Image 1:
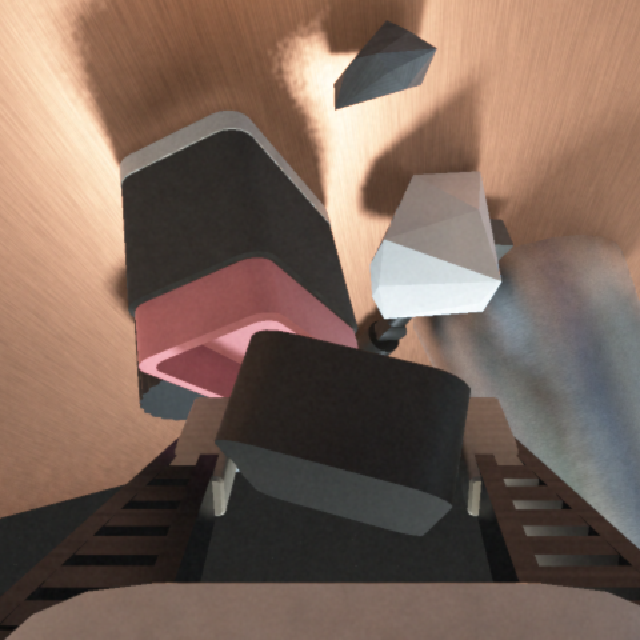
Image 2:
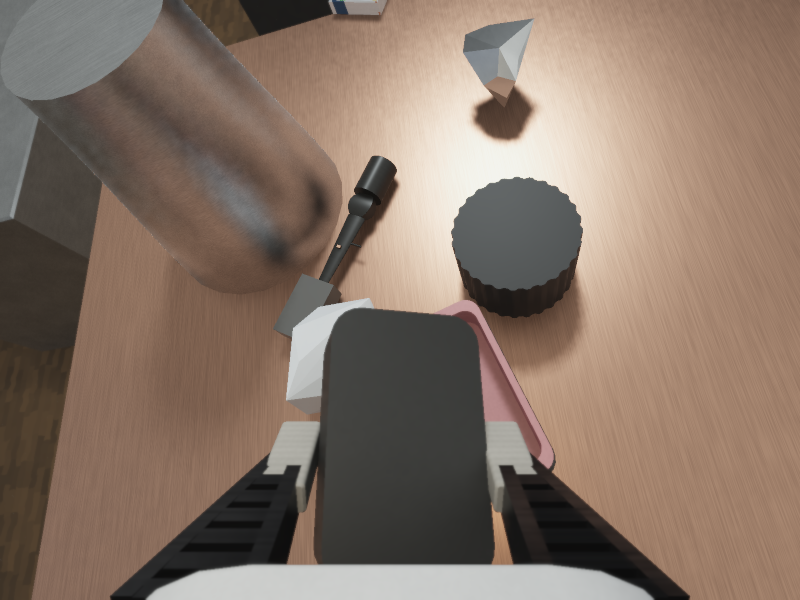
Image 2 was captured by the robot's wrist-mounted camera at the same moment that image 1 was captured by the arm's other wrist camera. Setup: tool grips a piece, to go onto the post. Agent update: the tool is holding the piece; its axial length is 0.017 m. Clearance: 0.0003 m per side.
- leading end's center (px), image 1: x=358, y=401
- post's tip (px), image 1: x=266, y=372
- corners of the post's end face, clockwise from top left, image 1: x=128, y=365, x=271, y=307, x=370, y=377, x=262, y=417
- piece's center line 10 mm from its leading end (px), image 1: x=344, y=455
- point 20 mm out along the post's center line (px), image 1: x=282, y=466
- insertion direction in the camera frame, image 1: [-0.23, -0.82, 0.52]
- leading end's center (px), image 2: x=391, y=444
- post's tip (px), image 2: x=462, y=395
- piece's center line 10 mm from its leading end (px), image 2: x=401, y=438
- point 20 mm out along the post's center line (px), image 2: x=453, y=380
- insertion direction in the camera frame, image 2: [0.23, 0.36, 0.90]
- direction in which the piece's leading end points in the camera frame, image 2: [-0.25, 0.39, 0.89]
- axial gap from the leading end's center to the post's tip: 0.0151 m
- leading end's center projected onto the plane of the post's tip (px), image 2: x=404, y=449
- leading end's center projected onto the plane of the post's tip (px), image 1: x=340, y=329

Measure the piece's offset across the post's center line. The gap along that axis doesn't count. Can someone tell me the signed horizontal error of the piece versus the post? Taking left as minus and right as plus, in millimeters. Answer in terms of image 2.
-16.5 mm

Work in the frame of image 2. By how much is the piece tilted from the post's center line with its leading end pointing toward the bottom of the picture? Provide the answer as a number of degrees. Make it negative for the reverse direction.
2

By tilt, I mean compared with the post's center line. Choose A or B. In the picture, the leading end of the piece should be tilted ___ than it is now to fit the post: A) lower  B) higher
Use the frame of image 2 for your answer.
B

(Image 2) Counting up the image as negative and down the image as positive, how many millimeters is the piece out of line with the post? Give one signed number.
+13.9 mm

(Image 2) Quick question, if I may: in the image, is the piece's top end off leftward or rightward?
It is off 28° rightward.

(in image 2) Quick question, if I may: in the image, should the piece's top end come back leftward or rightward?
It should come back 28° leftward.

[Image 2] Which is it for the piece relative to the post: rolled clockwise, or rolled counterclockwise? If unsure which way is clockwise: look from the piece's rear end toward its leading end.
clockwise

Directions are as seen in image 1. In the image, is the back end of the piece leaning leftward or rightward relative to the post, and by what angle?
Leftward, 28°

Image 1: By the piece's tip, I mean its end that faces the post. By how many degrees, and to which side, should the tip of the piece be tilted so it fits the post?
28° to the left
